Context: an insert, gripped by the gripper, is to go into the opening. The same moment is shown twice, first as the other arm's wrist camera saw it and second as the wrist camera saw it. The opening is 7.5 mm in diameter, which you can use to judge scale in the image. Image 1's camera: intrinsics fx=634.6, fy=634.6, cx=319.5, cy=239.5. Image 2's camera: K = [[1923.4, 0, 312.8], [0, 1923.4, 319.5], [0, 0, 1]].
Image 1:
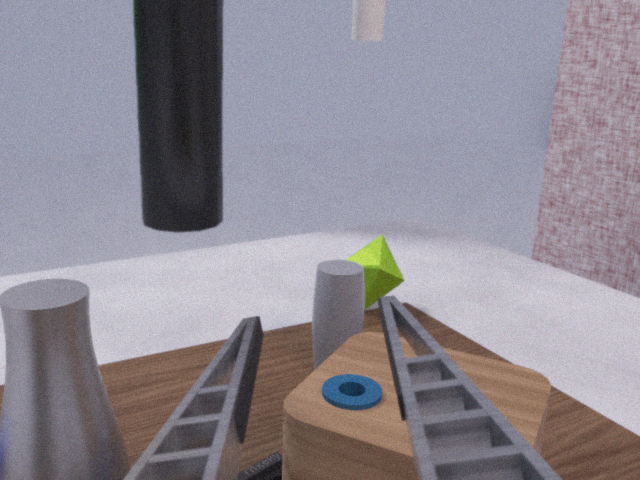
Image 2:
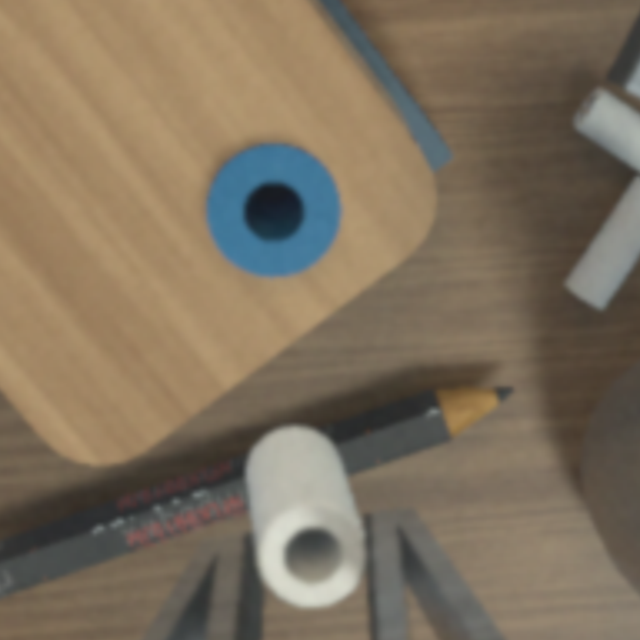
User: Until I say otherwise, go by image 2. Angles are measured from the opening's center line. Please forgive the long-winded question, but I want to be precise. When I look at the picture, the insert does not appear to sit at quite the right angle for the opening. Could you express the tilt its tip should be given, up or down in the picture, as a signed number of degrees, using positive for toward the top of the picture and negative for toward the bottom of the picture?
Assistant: +3.9°
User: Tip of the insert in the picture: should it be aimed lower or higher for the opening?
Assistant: higher
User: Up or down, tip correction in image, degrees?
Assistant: Up 3.9°
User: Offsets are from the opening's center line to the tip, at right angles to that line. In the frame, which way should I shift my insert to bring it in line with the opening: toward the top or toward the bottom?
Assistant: top
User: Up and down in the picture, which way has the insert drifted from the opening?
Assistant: Down
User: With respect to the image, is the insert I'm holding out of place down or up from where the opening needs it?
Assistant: down
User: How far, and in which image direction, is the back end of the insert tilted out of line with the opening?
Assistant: 2.0° to the right
